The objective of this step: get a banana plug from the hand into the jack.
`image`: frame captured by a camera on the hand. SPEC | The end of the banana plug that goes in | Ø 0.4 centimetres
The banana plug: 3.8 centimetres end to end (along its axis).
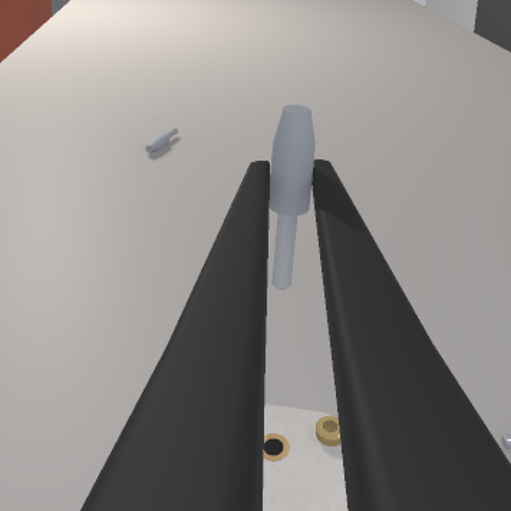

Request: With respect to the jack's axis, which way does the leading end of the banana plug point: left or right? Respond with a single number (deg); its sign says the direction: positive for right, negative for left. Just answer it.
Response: -6

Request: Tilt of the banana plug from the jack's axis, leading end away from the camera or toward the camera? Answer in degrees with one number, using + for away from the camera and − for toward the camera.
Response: 0
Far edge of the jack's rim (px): (273, 438)
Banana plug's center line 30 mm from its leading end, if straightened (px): (276, 149)
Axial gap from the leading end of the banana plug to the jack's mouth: 34.3 mm
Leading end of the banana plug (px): (281, 285)

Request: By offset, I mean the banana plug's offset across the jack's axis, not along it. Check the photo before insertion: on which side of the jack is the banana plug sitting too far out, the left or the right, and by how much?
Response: The right, 2.8 mm

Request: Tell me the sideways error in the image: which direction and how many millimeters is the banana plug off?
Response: Right, 2.8 mm

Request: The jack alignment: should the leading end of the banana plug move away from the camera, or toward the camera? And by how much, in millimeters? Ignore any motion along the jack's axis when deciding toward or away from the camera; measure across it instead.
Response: Toward, 5.1 mm

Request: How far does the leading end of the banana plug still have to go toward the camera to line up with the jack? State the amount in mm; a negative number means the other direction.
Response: 5.1
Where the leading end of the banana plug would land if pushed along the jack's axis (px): (286, 427)
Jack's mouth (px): (273, 447)
